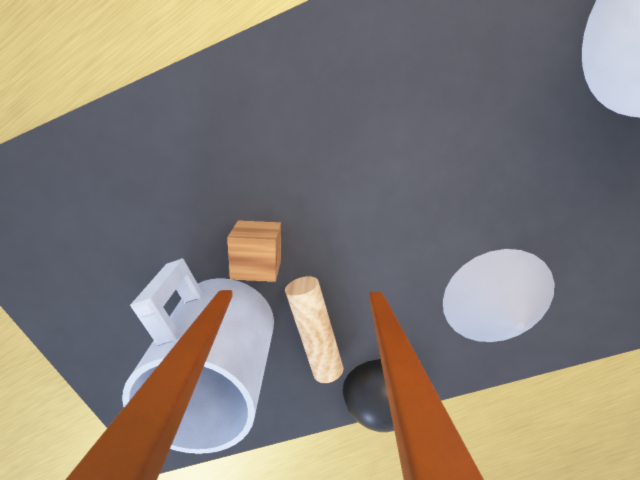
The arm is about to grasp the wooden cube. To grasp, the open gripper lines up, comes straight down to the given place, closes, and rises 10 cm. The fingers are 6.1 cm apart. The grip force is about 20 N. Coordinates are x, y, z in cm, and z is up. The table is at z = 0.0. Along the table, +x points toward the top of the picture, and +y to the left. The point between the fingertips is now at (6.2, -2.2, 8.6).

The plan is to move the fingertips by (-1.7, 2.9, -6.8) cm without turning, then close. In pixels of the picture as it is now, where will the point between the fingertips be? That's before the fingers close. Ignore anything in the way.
(262, 258)

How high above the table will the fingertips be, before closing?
1.8 cm

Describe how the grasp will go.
It's held firmly, and lifts cleanly.

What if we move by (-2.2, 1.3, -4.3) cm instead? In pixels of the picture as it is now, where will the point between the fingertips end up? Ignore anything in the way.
(284, 286)

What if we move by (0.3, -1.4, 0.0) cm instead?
(331, 289)

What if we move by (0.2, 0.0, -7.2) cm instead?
(308, 228)

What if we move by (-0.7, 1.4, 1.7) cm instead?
(264, 331)
